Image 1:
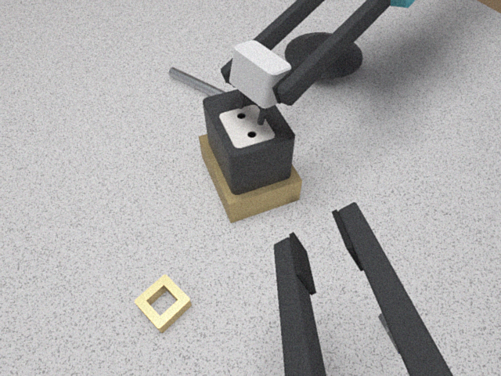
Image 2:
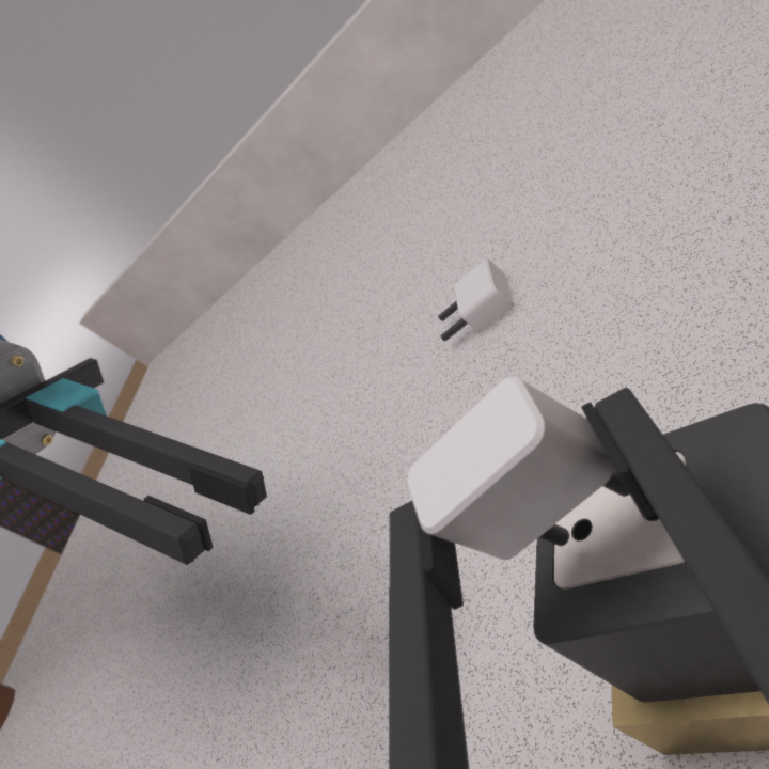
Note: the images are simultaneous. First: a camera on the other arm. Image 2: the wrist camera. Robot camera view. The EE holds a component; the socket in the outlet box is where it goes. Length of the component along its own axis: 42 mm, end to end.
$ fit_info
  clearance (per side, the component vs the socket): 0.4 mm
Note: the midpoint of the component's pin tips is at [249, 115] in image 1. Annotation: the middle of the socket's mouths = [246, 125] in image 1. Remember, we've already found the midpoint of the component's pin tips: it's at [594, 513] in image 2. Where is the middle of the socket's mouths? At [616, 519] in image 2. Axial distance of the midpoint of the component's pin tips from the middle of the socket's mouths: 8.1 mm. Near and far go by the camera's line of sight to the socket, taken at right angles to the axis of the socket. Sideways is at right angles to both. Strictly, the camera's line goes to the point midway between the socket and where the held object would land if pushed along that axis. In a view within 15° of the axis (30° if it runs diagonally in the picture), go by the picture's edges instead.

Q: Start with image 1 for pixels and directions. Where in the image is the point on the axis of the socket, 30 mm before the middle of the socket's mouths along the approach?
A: [245, 87]
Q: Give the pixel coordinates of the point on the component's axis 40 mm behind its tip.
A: [262, 59]
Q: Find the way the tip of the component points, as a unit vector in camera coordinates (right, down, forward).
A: [-0.18, 0.65, 0.74]
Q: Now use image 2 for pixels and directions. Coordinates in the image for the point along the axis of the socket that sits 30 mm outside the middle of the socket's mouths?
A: [536, 456]
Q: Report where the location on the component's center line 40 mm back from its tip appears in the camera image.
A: [475, 457]
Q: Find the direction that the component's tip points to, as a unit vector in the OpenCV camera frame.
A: [0.74, 0.37, 0.57]
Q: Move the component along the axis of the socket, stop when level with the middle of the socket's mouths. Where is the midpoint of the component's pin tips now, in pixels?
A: [614, 528]
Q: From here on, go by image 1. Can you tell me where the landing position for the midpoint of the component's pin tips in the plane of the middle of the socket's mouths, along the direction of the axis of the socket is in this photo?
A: [249, 124]
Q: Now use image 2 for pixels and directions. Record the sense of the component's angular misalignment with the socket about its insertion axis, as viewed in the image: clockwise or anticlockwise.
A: anticlockwise
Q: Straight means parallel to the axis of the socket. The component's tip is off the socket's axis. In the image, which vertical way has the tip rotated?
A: Up
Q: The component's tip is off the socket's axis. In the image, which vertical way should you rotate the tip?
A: Down
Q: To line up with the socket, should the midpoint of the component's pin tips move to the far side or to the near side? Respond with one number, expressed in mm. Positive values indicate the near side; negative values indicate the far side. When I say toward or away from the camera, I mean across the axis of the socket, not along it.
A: -1
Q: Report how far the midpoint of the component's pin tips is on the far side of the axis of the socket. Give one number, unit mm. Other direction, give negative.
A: -1
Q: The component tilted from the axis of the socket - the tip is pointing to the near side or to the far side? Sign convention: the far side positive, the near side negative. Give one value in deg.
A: +8
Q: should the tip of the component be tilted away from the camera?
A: no
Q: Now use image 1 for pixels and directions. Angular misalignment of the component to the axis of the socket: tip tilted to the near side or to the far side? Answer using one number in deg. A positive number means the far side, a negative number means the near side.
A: -4
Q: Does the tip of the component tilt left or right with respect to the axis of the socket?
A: Left
